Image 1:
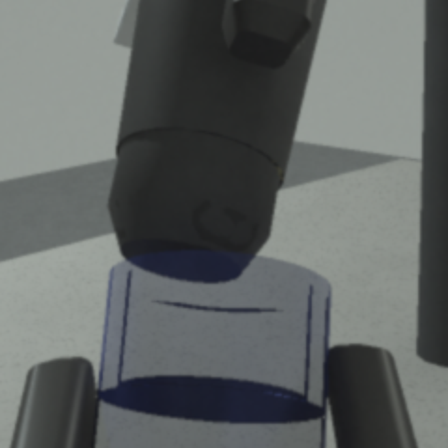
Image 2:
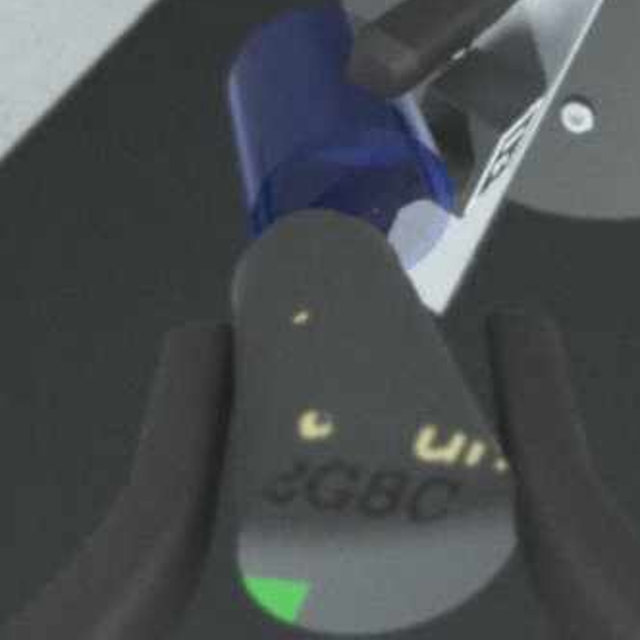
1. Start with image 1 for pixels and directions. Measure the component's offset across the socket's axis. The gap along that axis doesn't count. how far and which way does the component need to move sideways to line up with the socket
3.7 mm right
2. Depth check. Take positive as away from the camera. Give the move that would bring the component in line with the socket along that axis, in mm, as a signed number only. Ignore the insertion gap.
-3.9
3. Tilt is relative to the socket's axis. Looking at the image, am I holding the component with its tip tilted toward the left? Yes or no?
Yes
